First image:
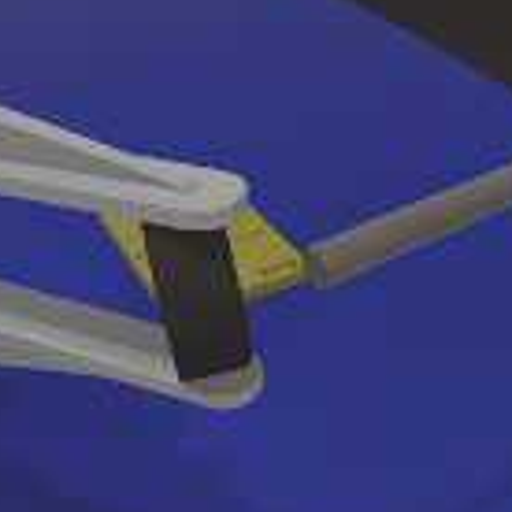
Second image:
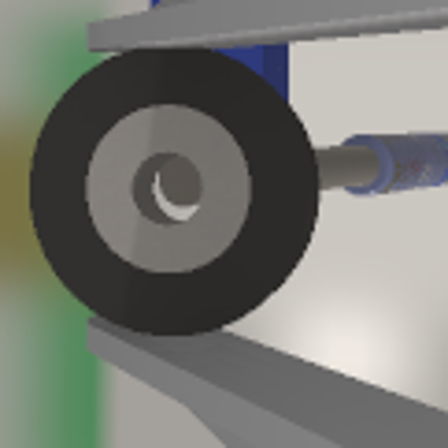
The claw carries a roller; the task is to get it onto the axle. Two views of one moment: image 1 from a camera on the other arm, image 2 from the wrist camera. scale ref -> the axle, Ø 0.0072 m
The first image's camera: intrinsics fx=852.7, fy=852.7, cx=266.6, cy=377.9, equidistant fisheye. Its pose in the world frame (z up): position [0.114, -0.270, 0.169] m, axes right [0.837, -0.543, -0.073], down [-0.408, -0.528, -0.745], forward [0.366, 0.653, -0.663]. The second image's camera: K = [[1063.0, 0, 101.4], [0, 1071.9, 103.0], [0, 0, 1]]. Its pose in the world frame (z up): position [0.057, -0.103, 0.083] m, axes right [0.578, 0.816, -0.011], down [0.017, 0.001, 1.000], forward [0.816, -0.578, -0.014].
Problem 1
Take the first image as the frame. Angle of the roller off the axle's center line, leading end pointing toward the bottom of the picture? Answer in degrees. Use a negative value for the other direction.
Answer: 10
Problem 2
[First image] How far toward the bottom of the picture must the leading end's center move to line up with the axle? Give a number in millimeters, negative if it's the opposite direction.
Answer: 5
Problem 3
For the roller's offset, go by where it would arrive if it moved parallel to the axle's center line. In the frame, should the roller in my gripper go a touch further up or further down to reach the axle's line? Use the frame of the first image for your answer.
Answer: down
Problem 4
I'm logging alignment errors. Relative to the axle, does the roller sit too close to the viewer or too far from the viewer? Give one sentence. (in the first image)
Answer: It sits too far from the viewer.
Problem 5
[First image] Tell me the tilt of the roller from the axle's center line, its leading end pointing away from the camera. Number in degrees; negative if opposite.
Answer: -19
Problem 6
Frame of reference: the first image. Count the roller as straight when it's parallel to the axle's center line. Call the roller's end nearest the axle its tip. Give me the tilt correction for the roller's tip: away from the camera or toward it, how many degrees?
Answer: Away from the camera, 19°
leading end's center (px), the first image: (230, 272)
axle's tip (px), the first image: (313, 268)
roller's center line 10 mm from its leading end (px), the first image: (170, 286)
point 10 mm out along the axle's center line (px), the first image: (262, 291)
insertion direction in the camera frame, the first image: [0.84, -0.41, 0.37]
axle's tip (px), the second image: (181, 179)
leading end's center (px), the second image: (186, 188)
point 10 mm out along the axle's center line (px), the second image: (140, 183)
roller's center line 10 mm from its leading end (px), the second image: (170, 188)
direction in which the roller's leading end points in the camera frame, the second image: [0.25, 0.07, 0.97]
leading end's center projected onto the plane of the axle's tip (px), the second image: (231, 184)
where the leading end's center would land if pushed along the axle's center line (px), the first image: (287, 248)
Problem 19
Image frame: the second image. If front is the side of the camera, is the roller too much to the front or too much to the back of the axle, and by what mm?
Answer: Too much to the front, 7 mm.
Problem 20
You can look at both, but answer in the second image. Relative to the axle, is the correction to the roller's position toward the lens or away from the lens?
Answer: Away from the lens
